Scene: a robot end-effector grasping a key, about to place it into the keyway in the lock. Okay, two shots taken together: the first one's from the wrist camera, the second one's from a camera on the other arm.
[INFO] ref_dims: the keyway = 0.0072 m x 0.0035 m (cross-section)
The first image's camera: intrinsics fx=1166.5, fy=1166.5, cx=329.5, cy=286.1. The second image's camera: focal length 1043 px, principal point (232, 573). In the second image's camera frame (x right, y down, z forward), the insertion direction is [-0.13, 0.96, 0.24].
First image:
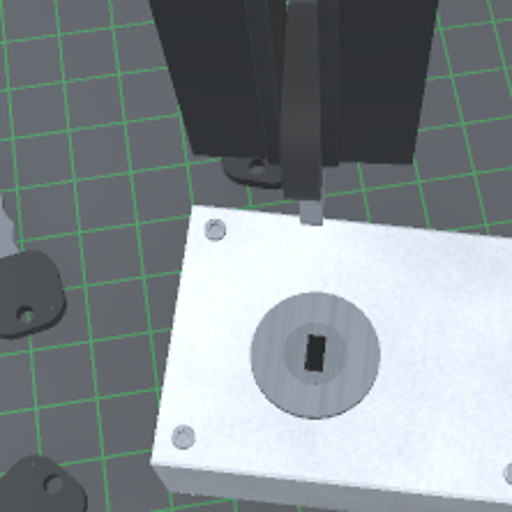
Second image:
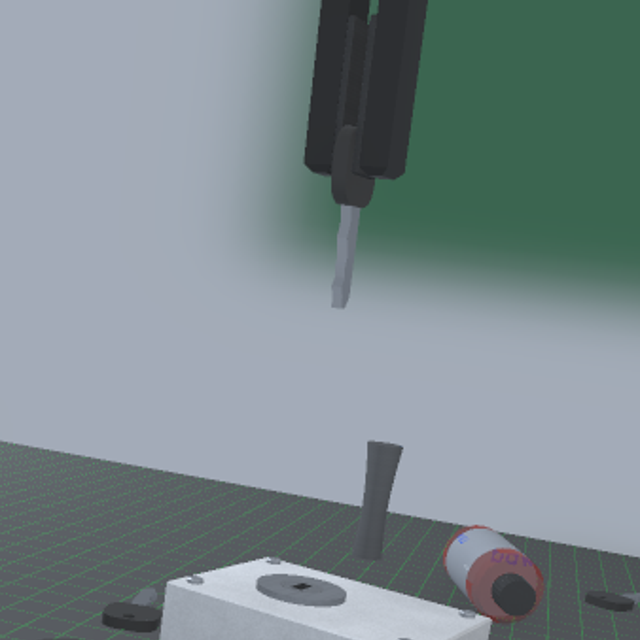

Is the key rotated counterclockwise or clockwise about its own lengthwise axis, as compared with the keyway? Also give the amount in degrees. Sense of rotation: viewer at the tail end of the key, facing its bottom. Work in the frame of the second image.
counterclockwise, 3°
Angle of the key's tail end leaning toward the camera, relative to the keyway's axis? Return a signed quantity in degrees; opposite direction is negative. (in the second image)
2
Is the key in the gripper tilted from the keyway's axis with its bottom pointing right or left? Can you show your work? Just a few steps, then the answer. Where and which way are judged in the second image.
Bottom at (337, 308)
30 mm back along its center line: (353, 184)
If it were straight, that would be at (356, 185)
The difference has a component of 4.0 px left
At about 4.03 px/mm, that's 4.0 / 4.03 = 1.0 mm
Its tail end leans asin(1.0 / 30) = 2° that way, so its bottom points right
Answer: right
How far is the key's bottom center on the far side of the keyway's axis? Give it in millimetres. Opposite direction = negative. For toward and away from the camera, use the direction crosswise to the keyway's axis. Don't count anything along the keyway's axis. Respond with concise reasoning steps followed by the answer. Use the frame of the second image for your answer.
The second image: bottom at (337, 308), keyway at (301, 586)
The first image: bottom at (312, 218), keyway at (315, 353)
Let g be the gap along the axis, d the offset away from the second image's camera, and s the offset to the right in the second image
s ≈ -1.9 mm
In the second image it looks 72.1 mm out along the axis: 0.97 g + 0.25 d = 72.1
In the first image it looks 17.6 mm out along the axis: 0.29 g + 0.9 d + 0.34 s = 17.6
Solving: g = 75.4 mm, d = -4.0 mm
Answer: -4.0
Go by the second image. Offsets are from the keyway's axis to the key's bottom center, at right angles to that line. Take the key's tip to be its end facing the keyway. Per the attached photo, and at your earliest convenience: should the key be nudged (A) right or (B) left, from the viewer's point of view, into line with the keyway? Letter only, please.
A
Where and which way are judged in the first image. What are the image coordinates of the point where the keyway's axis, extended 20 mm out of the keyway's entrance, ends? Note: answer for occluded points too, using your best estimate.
(315, 320)
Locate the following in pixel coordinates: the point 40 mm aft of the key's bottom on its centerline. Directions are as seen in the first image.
(304, 75)
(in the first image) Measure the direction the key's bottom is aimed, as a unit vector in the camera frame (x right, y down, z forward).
[0.00, 0.29, 0.96]
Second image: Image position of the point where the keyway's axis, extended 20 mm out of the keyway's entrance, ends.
(312, 516)
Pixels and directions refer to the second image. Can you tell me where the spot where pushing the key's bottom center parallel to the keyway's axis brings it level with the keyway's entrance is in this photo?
(294, 588)
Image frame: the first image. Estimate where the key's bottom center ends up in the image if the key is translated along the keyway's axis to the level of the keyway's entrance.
(312, 373)
